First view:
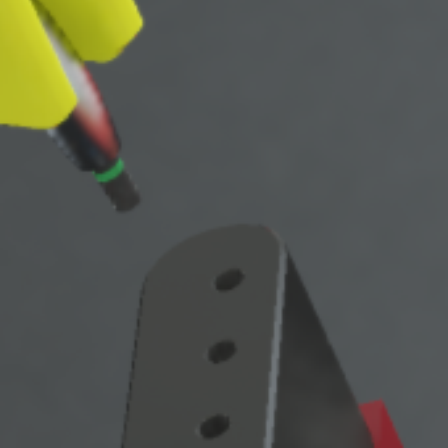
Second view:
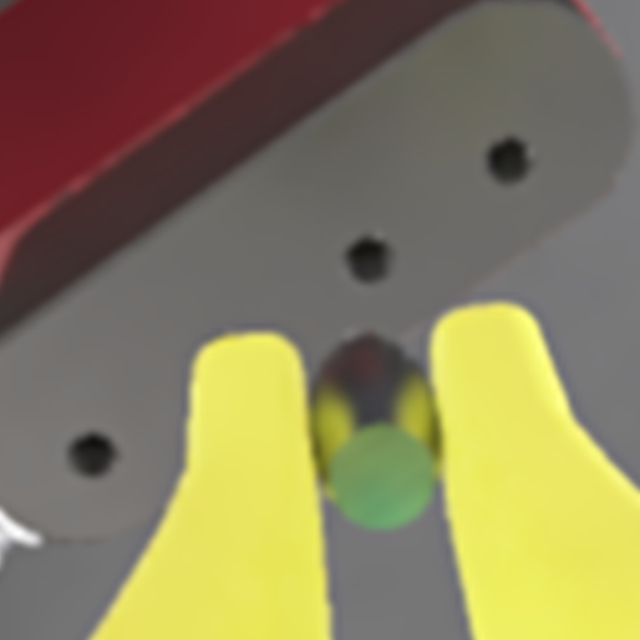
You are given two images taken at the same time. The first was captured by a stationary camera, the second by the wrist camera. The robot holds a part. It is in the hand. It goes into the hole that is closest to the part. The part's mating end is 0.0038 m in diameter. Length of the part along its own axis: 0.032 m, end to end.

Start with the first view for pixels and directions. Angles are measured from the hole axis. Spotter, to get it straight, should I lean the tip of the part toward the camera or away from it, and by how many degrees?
Away from the camera, 6°

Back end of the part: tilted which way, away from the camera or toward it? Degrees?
Away from the camera, 6°

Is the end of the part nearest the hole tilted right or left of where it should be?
right

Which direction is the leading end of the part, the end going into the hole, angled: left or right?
right

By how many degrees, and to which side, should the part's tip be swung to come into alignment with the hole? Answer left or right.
5 degrees, left

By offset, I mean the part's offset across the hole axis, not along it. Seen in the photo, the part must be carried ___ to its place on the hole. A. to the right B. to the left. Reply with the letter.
A

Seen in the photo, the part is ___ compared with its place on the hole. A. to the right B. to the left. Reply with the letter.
B

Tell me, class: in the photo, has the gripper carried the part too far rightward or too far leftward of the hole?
It has carried it too far leftward.
